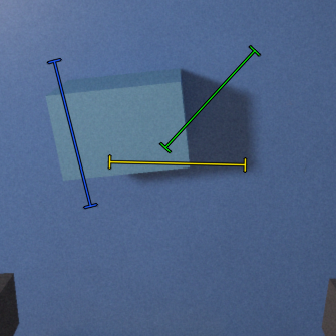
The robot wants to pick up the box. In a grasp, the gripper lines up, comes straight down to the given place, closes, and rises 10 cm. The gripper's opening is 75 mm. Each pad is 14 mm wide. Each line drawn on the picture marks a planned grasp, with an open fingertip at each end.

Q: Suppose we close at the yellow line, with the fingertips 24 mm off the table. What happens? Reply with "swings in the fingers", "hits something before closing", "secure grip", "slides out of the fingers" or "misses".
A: hits something before closing
